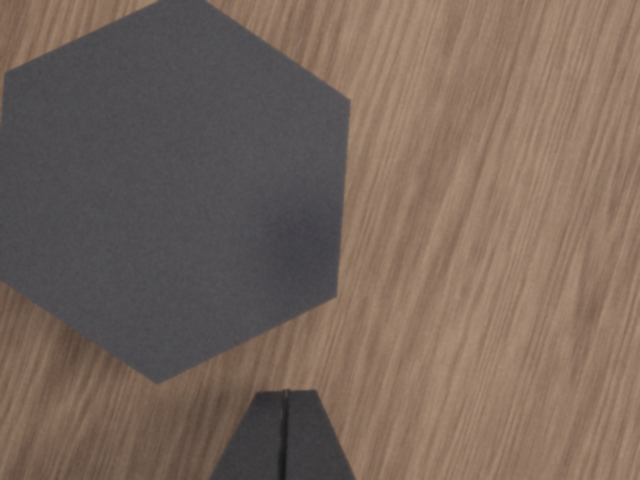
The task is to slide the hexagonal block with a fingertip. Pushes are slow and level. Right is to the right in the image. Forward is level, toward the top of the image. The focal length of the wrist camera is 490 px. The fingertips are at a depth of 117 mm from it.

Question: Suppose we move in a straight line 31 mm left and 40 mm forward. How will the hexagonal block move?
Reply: It slides, and turns clockwise by about 25° (seen from above).

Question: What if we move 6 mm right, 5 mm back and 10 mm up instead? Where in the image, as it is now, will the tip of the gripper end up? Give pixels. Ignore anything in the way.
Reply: (313, 444)
